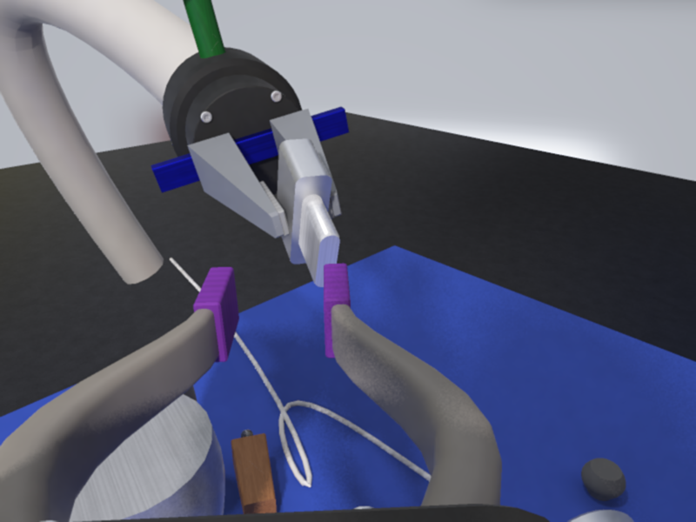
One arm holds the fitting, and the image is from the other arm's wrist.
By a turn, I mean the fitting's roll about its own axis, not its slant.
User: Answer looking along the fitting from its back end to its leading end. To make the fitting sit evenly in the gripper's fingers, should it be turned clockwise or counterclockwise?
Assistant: clockwise
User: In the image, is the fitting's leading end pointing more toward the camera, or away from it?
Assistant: toward
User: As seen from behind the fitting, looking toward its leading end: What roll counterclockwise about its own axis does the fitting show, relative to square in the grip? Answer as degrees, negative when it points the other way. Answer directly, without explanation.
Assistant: 12
